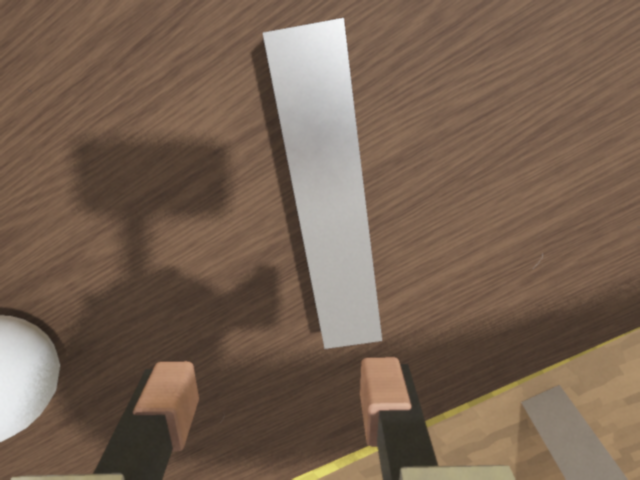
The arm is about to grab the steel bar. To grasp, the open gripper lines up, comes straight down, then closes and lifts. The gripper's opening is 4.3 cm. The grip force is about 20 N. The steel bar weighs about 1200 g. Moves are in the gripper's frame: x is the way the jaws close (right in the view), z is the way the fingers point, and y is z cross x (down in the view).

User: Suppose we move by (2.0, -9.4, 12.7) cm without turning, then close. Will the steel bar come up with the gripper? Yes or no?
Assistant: No
